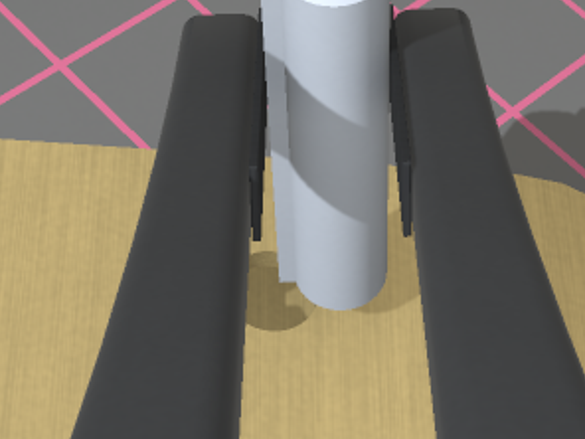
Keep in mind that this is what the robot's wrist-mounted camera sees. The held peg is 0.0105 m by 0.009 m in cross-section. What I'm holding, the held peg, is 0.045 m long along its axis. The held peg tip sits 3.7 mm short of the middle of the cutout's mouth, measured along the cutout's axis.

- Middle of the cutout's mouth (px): (271, 290)
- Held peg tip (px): (340, 273)
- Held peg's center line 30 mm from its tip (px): (336, 80)
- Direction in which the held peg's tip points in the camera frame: [0.01, 0.67, 0.74]
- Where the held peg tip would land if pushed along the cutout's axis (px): (335, 293)
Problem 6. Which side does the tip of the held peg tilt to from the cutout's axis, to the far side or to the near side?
Far side
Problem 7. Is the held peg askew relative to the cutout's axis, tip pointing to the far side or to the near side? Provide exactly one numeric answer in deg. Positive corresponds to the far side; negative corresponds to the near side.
3
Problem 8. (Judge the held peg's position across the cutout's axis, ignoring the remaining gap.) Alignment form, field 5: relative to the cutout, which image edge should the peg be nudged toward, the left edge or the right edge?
Left edge
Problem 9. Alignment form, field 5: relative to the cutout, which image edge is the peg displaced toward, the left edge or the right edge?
Right edge
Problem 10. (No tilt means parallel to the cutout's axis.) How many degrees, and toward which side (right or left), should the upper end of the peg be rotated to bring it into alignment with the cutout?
9° to the right
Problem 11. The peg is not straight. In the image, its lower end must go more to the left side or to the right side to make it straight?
left
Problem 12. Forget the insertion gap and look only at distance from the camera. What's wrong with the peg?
Too far from the camera.
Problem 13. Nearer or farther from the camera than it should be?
farther
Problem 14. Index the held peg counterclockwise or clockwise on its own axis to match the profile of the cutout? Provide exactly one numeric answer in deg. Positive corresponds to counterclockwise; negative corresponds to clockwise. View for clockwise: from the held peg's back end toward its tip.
0
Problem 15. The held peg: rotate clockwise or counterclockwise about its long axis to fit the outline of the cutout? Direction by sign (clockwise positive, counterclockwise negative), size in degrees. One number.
0
